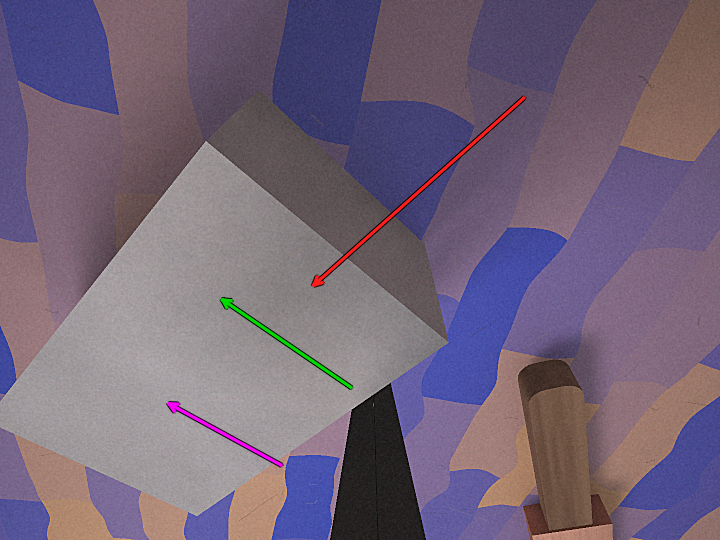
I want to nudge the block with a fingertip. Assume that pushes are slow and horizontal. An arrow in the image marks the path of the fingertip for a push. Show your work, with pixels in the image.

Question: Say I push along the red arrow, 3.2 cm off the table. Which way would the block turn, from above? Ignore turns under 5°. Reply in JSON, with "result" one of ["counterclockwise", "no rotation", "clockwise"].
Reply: Center of mass: (224, 324)
Path: (524, 97) to (313, 284)
Looking along the push, its line passes 0.4 cm left of the center of mass.
That leaves almost no lever to turn it.
Answer: {"result": "no rotation"}
